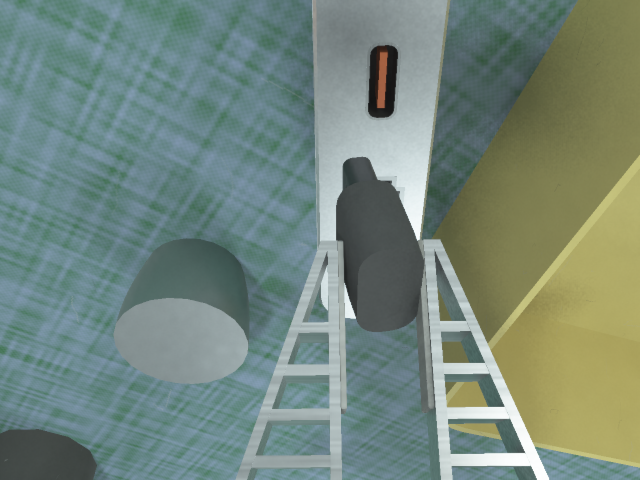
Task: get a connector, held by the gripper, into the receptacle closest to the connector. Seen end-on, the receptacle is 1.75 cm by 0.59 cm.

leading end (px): (355, 193)
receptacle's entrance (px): (382, 82)
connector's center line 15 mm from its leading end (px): (373, 245)
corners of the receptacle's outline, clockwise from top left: (370, 45), (398, 44), (393, 117), (367, 117)
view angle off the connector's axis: 38.3°
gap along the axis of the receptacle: 32 mm
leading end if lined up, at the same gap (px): (395, 166)
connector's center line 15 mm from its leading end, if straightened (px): (359, 247)
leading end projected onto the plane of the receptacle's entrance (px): (349, 107)

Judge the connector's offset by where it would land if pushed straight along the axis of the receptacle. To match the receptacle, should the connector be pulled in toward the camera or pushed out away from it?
Pulled in

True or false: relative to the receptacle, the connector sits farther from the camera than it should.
True

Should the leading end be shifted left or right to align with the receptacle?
right

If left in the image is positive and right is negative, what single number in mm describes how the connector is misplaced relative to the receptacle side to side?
+8 mm

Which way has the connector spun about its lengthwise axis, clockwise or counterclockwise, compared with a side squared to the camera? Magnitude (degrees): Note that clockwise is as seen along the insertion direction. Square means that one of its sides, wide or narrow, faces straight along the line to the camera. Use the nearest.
16.4° clockwise
